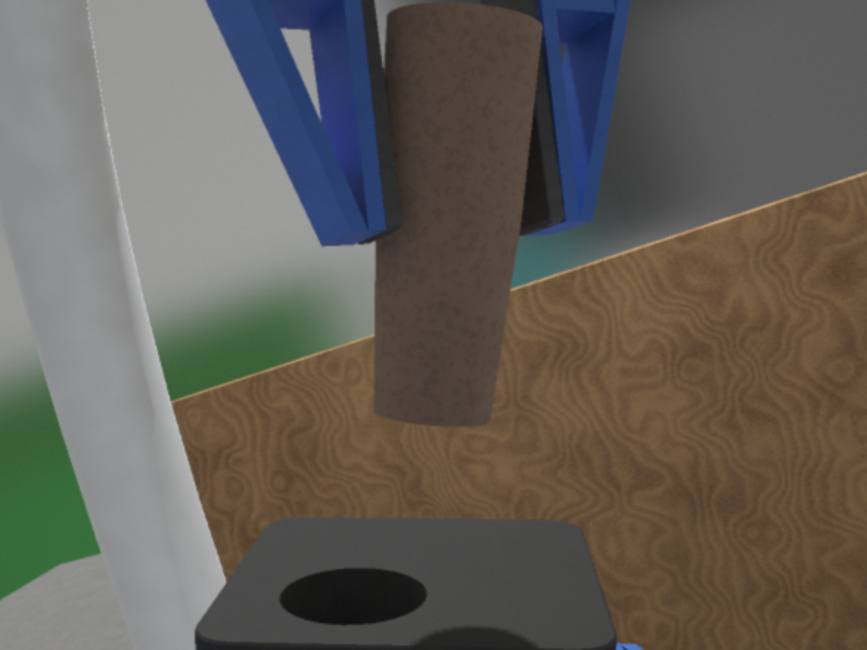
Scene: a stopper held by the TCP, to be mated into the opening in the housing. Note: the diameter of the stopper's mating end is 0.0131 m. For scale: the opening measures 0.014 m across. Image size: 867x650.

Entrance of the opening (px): [353, 594]
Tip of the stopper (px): [431, 415]
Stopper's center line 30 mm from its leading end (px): [458, 86]
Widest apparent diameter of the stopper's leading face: 117 px
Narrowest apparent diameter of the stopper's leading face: 19 px
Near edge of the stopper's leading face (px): [434, 425]
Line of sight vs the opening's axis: 68°
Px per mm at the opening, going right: 10.6
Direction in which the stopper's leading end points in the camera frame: [-0.08, 0.99, 0.08]
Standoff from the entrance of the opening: 17.1 mm
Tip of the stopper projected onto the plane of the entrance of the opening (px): [433, 593]
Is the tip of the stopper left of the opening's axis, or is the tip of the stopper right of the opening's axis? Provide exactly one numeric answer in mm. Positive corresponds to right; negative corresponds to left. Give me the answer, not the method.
7.5
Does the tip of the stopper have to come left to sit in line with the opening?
Yes
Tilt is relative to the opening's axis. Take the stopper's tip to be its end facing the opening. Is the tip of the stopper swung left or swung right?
It's swung left.
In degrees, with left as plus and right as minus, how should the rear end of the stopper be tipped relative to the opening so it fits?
+5°
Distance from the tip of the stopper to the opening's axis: 7.6 mm
